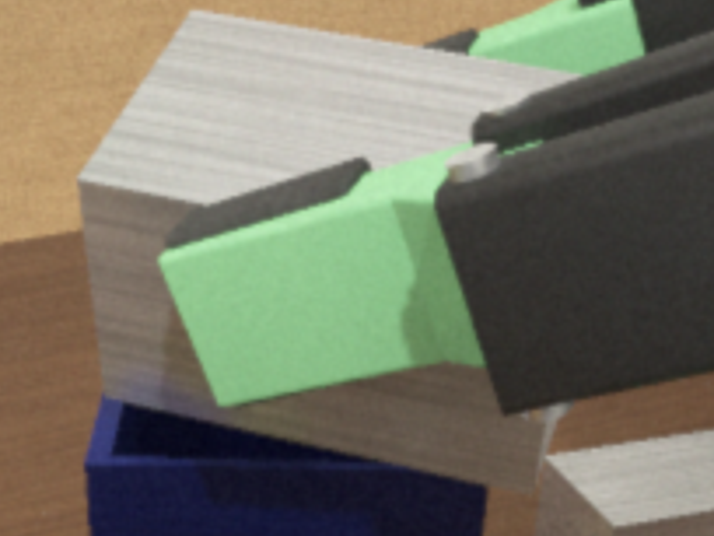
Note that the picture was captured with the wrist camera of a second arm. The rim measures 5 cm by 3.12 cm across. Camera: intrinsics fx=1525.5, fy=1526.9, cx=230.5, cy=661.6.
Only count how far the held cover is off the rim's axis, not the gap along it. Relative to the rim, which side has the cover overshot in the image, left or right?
Right

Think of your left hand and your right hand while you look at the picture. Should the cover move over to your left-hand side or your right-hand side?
It should move over to the left-hand side.

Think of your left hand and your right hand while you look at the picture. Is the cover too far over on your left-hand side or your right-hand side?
It's too far over on the right-hand side.

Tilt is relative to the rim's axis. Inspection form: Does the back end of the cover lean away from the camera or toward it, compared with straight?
The back end leans 17° toward the camera.

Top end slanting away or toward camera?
toward

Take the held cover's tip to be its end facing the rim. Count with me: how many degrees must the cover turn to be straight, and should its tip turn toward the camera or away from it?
17 degrees, toward the camera.

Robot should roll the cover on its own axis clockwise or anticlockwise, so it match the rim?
anticlockwise

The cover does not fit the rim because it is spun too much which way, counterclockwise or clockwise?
clockwise
